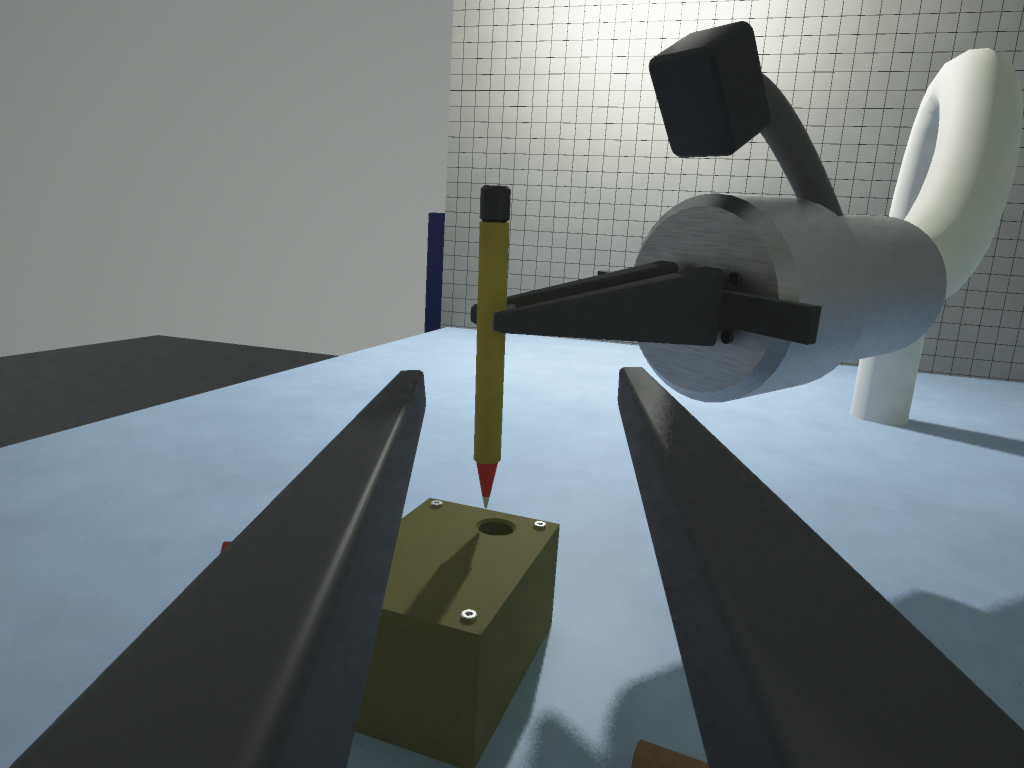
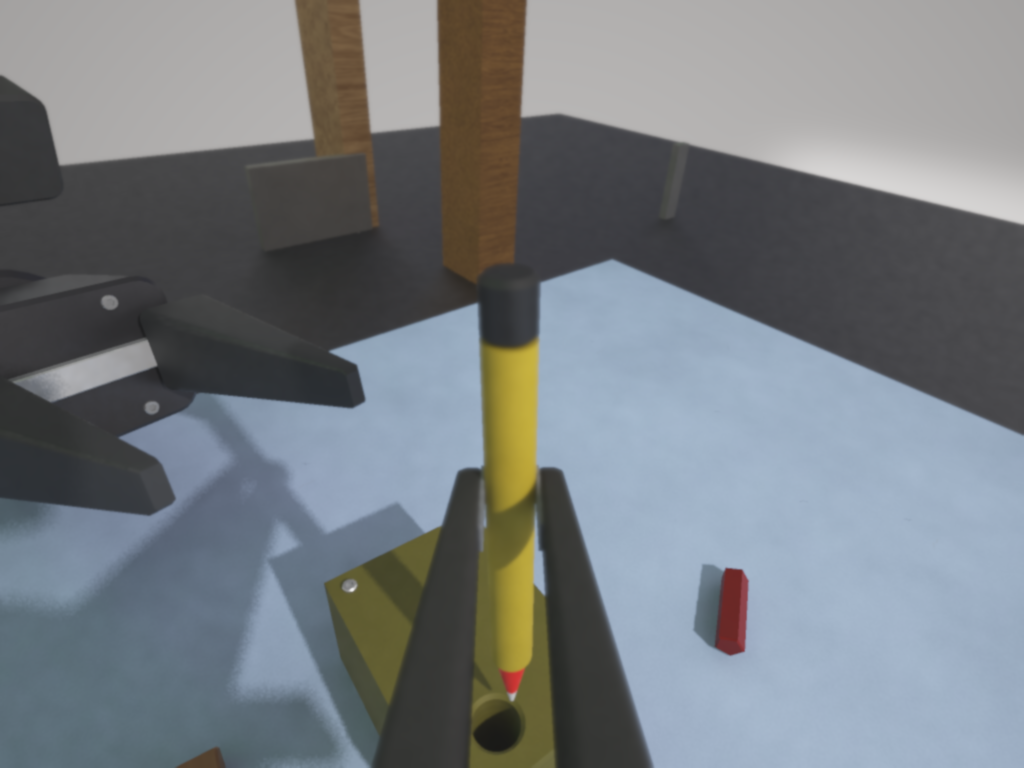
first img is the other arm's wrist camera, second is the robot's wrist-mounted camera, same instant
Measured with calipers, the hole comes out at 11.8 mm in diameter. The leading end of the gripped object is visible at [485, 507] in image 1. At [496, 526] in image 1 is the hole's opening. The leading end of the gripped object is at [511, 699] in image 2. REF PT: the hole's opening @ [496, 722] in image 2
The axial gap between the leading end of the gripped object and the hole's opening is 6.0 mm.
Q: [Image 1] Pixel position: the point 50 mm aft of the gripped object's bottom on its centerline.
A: [490, 362]
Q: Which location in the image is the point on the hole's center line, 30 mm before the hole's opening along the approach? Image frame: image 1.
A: [501, 440]
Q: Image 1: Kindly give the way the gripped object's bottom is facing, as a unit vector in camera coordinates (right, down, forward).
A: [-0.04, 0.96, 0.27]
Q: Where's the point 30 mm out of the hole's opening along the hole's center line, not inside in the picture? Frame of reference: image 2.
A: [500, 650]
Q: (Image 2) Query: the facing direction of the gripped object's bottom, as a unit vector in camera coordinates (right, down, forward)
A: [0.00, 0.86, 0.51]
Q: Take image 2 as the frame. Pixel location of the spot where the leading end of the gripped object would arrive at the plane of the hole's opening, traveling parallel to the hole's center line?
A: [510, 712]
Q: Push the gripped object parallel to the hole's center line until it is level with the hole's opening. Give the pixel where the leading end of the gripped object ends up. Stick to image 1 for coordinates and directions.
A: [484, 524]
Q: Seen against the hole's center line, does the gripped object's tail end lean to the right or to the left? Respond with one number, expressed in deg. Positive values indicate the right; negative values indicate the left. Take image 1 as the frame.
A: -1
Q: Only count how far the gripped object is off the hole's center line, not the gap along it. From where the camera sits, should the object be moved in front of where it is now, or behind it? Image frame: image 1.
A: in front
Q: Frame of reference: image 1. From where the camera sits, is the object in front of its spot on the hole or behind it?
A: behind
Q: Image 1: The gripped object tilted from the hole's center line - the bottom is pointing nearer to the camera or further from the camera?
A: Further
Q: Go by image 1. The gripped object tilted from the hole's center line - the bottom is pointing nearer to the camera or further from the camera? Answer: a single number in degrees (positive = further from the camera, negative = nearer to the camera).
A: 4
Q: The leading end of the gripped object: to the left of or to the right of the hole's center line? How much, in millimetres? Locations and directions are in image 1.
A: Left, 3.9 mm
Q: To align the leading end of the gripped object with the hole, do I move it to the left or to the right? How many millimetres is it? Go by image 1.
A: Right, 3.9 mm
